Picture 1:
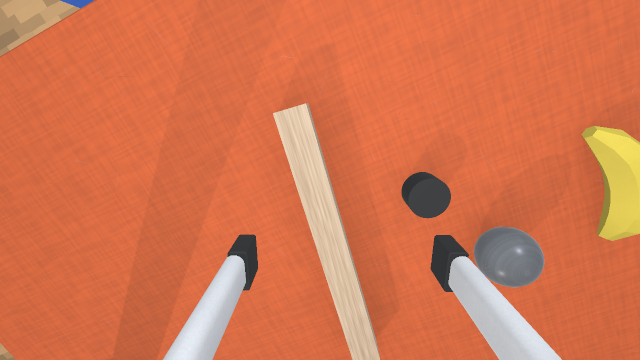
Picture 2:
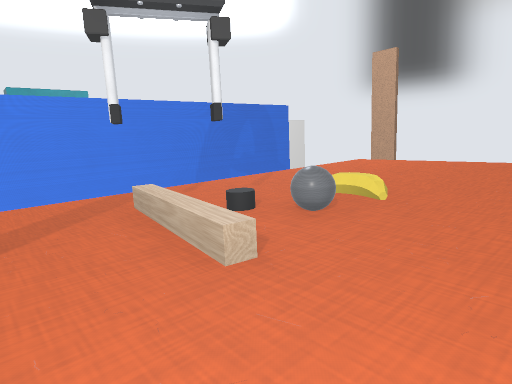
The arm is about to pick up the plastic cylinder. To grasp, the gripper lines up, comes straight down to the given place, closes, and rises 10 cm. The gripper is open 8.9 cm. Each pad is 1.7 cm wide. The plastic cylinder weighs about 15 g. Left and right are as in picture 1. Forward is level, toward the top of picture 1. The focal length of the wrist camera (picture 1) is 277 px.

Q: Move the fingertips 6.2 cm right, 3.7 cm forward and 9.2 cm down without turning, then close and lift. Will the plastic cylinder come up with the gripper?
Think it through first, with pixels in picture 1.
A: Open fingertips: (359, 150) and (472, 150)
Their height above the table: 0.5 cm
Way in: clear.
Between the pads: nothing. They close 1.0 cm to the side of it.
Answer: No.

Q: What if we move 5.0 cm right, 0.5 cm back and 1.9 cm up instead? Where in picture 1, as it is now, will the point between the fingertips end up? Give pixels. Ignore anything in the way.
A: (458, 285)

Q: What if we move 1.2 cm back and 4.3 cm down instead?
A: (339, 235)

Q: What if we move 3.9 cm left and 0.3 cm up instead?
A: (265, 255)

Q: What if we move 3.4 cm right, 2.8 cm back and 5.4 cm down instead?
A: (385, 248)

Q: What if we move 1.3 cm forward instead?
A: (344, 228)
